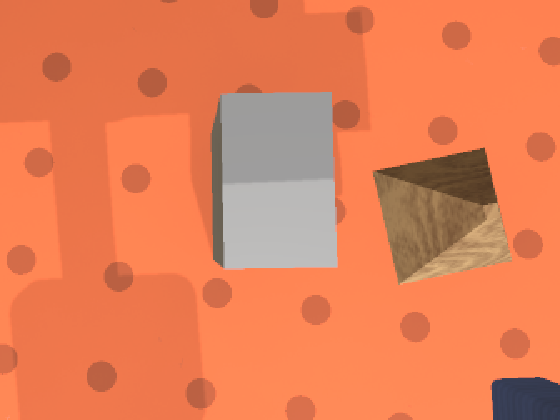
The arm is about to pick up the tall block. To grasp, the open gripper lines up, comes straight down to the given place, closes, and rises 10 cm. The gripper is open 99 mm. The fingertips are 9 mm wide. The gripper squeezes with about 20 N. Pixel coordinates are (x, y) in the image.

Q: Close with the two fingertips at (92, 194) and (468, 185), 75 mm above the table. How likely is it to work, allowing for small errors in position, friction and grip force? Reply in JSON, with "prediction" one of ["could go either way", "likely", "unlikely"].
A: {"prediction": "could go either way"}
